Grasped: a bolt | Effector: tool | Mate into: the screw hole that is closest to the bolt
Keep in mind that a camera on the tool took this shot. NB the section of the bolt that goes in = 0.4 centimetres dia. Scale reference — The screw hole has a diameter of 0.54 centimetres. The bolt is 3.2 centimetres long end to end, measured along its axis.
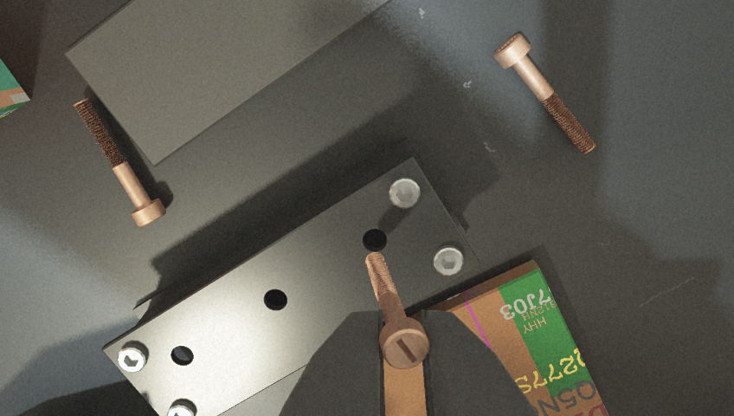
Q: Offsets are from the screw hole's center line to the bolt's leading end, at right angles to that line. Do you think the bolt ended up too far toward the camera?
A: No
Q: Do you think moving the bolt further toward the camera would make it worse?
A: No
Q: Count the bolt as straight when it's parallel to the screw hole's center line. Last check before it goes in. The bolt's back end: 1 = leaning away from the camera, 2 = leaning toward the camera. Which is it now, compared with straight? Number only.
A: 1
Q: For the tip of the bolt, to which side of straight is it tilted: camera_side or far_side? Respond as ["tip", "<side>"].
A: ["tip", "camera_side"]
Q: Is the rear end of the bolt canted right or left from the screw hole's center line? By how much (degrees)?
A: Right, 8.4 degrees
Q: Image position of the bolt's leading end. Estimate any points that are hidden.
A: (374, 260)
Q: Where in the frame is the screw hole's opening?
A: (374, 240)
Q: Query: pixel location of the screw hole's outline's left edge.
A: (362, 240)
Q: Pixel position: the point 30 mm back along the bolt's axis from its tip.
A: (403, 342)
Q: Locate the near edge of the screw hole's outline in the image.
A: (374, 228)
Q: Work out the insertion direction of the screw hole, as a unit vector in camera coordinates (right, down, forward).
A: [0.00, -0.30, 0.95]
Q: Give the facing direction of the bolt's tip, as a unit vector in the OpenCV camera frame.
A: [-0.15, -0.37, 0.92]
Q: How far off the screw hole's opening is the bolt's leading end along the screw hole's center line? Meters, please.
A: 0.0075 m
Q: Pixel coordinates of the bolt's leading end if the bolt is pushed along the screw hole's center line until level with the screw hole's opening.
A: (374, 247)
